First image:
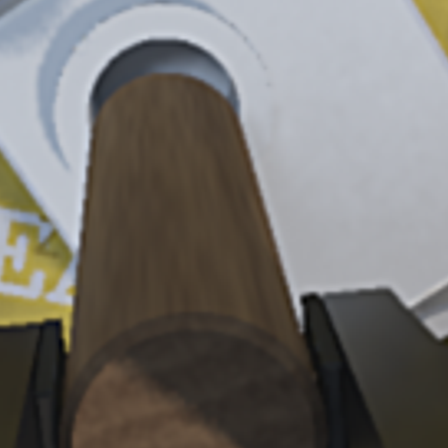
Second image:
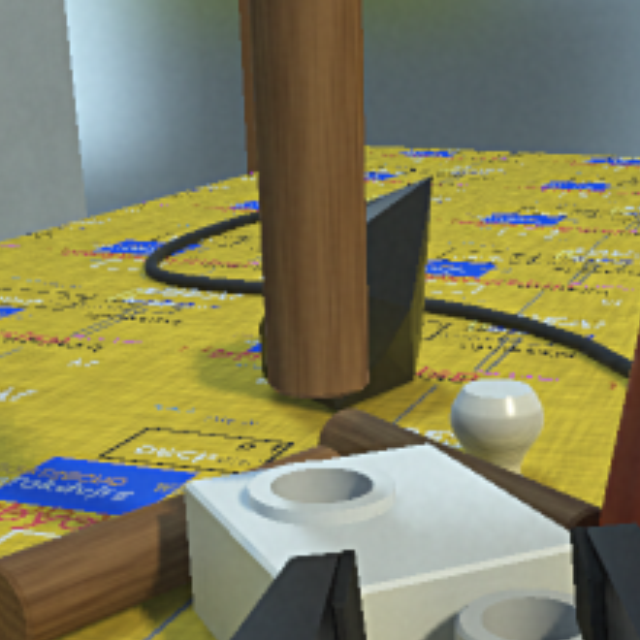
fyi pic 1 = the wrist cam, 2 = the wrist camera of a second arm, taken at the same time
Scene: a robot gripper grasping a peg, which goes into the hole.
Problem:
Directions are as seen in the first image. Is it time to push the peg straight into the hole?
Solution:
Yes. It's lined up and straight, so push it straight in.
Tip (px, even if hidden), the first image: [167, 149]
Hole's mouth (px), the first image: [164, 114]
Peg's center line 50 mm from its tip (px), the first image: [179, 278]
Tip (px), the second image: [318, 386]
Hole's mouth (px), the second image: [322, 484]
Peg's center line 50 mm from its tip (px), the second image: [308, 84]
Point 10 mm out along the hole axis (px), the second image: [320, 432]
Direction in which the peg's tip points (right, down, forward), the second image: [-0.01, 0.92, 0.40]
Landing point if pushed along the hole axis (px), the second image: [322, 485]
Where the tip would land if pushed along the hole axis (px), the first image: [164, 115]
